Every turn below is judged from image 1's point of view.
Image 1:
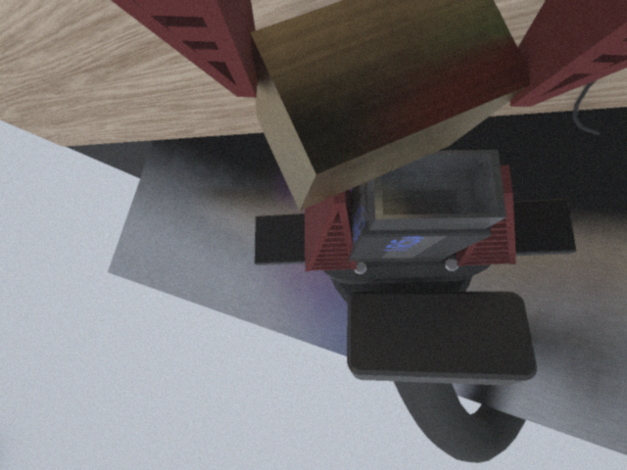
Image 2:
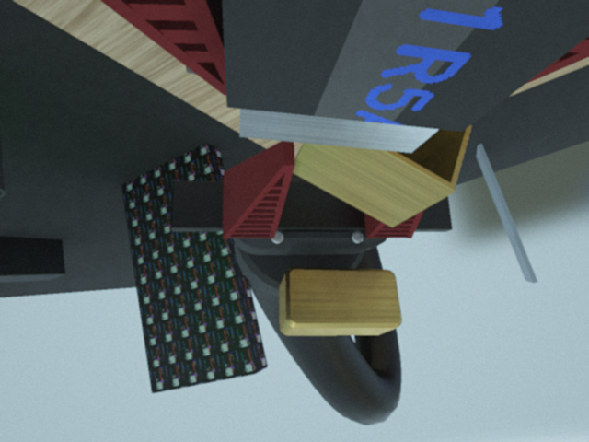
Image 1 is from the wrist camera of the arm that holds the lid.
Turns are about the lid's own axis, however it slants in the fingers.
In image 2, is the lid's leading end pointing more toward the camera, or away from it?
toward
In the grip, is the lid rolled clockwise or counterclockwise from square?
counterclockwise
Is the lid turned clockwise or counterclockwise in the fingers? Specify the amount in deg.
counterclockwise, 27 degrees
